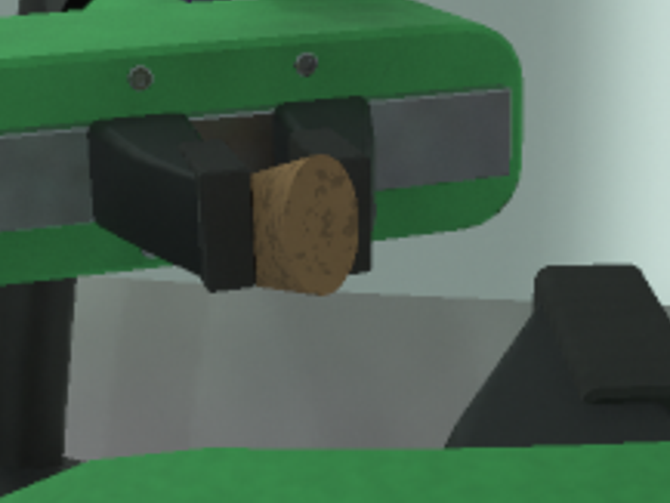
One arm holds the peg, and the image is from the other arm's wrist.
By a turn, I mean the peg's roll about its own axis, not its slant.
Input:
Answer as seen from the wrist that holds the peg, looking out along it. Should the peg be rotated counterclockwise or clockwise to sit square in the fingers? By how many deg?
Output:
Clockwise, 7 deg
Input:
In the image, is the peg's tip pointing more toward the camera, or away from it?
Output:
Toward
